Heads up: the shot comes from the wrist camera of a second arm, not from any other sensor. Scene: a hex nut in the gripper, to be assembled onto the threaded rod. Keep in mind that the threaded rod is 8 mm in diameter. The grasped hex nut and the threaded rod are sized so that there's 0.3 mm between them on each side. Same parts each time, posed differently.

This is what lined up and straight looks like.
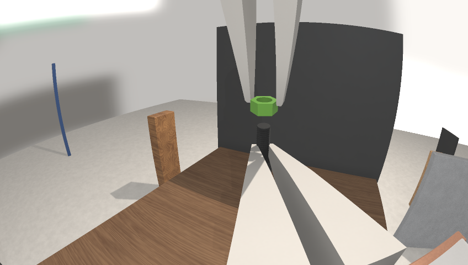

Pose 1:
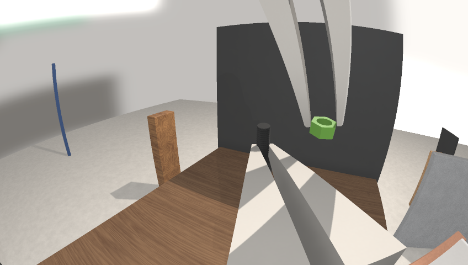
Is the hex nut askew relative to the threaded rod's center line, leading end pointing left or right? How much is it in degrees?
left, 2°
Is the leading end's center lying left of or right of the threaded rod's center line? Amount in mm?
right, 32.4 mm
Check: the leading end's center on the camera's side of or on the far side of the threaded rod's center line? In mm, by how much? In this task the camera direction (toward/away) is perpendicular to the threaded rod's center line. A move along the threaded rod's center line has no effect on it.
camera's side, 2.2 mm
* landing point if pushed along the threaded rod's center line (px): (321, 133)
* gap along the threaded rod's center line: 0.3 mm

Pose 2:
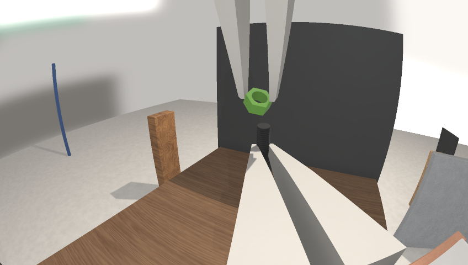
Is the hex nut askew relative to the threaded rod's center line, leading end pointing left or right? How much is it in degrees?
left, 16°
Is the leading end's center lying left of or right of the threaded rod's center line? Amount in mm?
left, 4.3 mm
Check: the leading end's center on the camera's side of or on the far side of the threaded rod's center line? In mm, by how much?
far side, 2.1 mm
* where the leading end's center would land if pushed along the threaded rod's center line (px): (256, 123)
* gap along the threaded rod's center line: 10.9 mm

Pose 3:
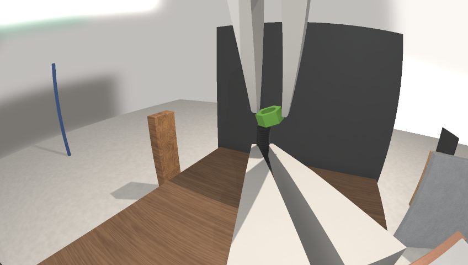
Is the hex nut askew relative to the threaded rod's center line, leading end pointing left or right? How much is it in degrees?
right, 19°
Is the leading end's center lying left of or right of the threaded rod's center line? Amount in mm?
right, 4.3 mm
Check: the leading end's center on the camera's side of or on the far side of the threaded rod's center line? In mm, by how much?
camera's side, 0.7 mm
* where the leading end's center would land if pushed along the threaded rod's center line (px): (271, 126)
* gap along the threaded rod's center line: 2.8 mm

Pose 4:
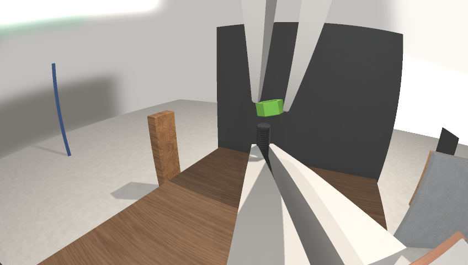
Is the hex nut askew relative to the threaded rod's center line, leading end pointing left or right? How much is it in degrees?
right, 11°
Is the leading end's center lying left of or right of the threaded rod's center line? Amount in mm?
right, 3.9 mm
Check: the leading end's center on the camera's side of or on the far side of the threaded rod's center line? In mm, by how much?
camera's side, 1.2 mm
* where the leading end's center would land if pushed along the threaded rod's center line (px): (270, 126)
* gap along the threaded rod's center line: 7.7 mm

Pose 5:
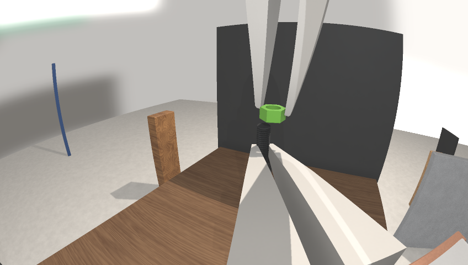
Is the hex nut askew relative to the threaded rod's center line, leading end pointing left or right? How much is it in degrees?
left, 2°
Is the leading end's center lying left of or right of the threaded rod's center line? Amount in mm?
right, 4.8 mm
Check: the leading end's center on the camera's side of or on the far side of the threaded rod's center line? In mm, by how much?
far side, 2.3 mm
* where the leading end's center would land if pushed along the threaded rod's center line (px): (272, 124)
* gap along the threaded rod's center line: 3.1 mm
